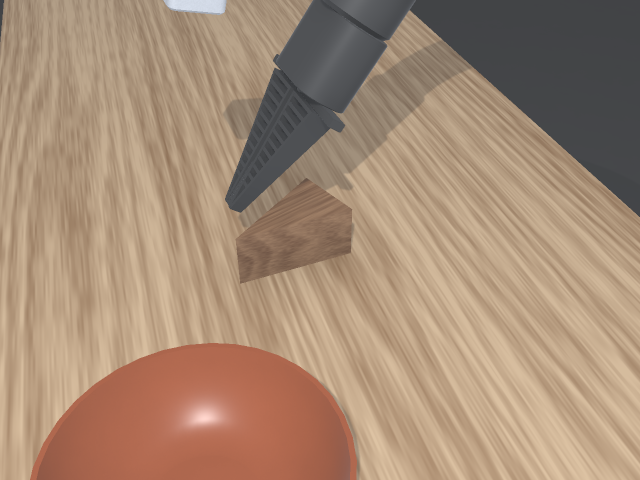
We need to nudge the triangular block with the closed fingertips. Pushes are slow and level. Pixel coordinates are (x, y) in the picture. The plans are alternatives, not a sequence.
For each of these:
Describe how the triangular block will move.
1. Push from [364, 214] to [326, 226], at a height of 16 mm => It slides along with almost no turn.
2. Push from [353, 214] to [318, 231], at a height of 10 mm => It slides along with almost no turn.
